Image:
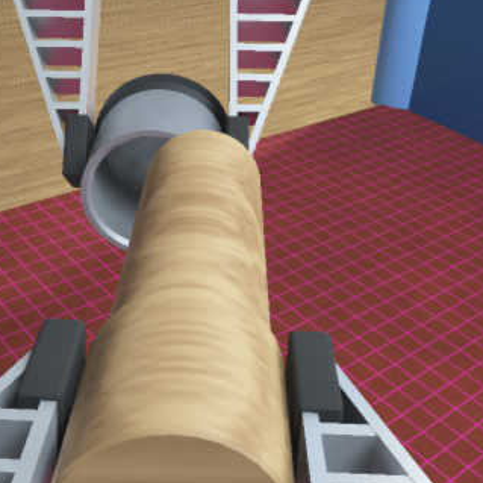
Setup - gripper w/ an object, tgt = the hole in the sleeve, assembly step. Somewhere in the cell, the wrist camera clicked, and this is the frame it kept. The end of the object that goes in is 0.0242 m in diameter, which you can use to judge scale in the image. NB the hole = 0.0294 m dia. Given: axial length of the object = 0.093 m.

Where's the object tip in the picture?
(203, 183)
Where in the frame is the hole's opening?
(152, 195)
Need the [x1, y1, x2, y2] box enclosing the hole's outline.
[91, 139, 213, 247]
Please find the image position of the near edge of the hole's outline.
(159, 140)
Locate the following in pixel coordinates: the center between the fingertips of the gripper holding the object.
(185, 375)
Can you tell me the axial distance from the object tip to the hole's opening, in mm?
18.3
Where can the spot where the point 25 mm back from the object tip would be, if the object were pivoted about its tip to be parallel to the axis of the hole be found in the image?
(197, 248)
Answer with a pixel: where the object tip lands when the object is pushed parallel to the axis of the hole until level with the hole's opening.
(206, 145)
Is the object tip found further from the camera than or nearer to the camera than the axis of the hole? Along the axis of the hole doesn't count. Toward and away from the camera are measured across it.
Nearer
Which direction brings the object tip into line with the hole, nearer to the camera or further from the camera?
Further
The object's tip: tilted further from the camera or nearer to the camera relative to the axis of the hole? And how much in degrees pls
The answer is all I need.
5° further
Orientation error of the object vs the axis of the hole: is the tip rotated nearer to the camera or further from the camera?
Further
